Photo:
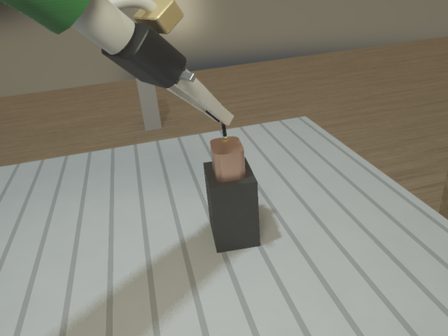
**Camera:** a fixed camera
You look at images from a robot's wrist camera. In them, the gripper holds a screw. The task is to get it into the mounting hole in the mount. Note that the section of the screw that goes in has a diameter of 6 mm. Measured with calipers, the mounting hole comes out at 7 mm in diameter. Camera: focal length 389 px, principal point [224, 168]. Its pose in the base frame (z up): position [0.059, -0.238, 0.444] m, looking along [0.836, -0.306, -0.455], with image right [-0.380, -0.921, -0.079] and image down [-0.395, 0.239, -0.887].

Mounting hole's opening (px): [225, 138]
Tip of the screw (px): [225, 135]
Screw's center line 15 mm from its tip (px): [223, 126]
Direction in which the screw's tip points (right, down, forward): [0.13, 0.86, 0.49]
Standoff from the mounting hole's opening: 0.3 mm
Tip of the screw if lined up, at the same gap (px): [225, 138]
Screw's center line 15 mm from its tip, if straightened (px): [224, 126]
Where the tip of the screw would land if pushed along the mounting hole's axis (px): [225, 136]

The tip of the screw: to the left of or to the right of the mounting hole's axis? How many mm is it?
Left, 0.2 mm

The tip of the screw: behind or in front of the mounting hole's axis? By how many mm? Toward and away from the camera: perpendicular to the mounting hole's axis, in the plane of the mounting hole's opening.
Hard to tell from this view: probably between 2.0 mm in front and 15.0 mm behind. I'd look again from closer, or from another side.

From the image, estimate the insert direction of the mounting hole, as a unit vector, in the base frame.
[0.00, 0.00, -1.00]

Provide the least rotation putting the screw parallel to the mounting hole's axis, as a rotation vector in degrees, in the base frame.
[3, 1, 0]

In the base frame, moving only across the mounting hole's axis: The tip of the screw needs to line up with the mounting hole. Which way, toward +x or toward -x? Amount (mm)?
Hard to tell from this view: probably between 10.0 mm -x and 2.0 mm +x. I'd look again from closer, or from another side.

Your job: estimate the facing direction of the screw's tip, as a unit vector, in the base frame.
[0.02, -0.06, -1.00]

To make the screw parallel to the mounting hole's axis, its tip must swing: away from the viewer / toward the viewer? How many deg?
Can't tell exactly from this view: somewhere between 32° toward and 16° away. I'd look again from closer, or from another side.
